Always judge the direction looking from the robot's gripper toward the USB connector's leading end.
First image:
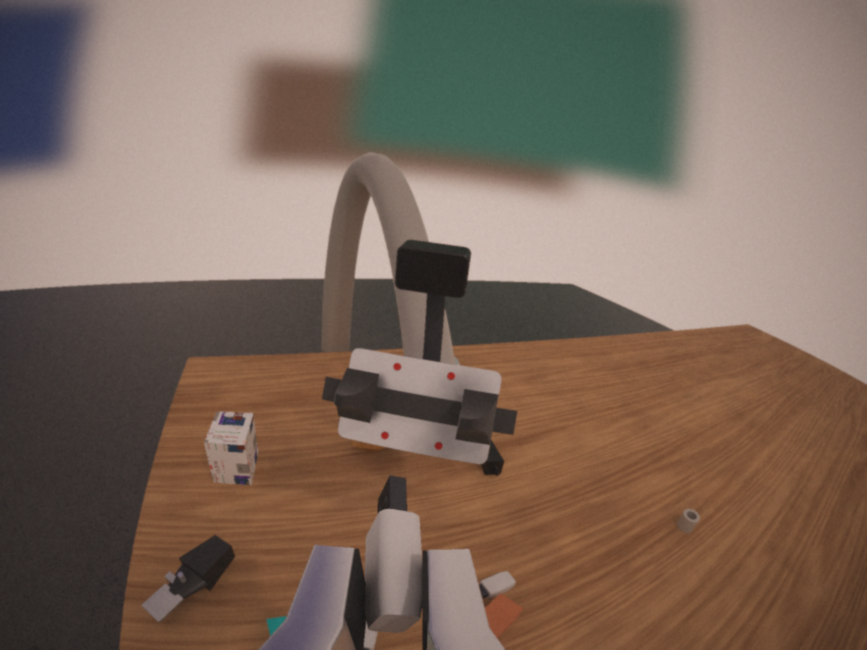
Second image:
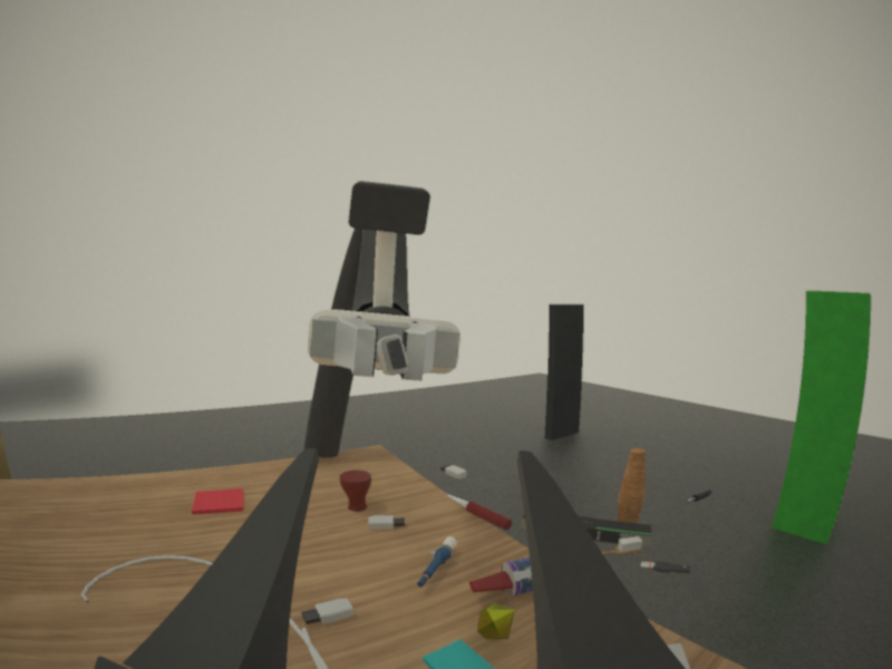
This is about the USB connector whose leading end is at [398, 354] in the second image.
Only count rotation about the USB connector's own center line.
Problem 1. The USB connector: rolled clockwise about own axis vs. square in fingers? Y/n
yes
